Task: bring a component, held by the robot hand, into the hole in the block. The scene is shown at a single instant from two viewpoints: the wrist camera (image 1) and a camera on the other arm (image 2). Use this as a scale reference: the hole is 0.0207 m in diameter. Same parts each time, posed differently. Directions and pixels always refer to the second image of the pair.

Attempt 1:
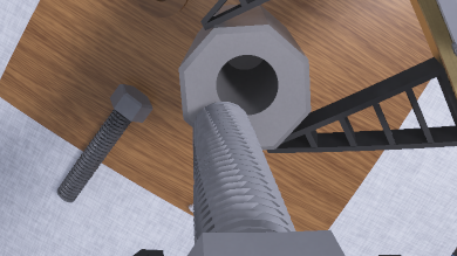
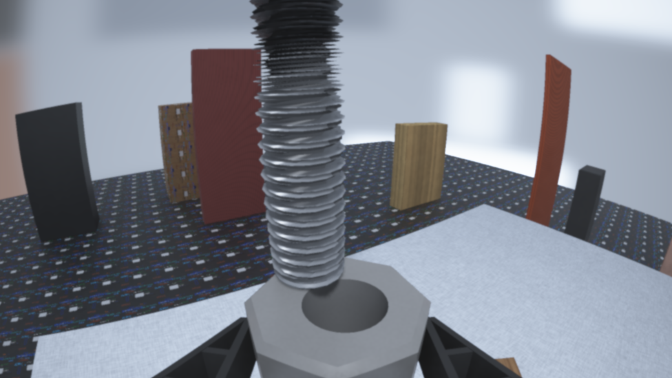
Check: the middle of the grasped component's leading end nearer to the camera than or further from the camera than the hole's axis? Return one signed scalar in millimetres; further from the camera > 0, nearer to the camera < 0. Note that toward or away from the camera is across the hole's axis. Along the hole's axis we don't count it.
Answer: 15

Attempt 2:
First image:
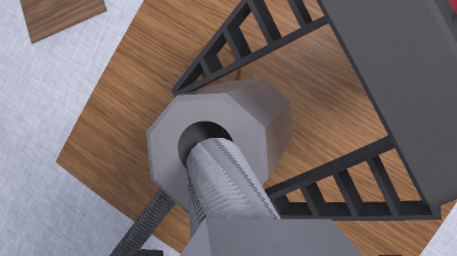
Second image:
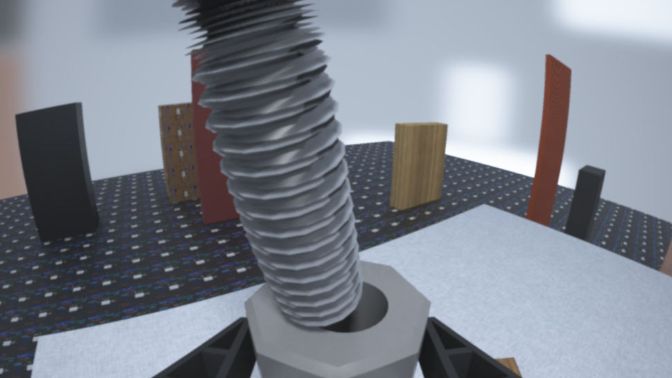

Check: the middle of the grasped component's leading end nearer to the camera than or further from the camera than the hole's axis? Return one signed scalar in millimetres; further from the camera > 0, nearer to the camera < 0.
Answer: -2

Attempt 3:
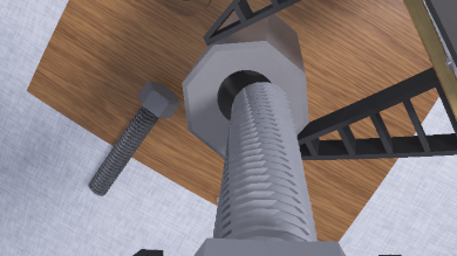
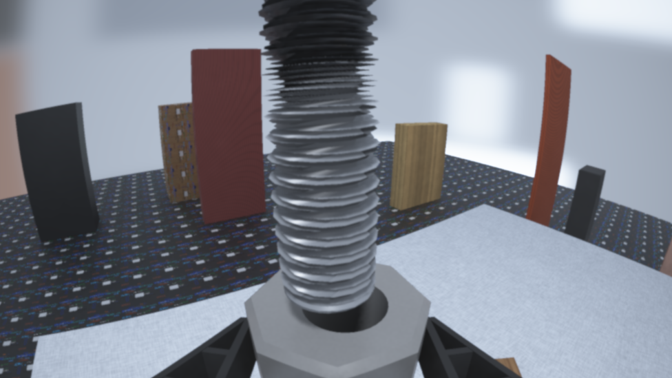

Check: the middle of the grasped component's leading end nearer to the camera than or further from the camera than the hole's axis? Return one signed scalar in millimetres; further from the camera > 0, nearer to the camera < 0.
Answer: -4
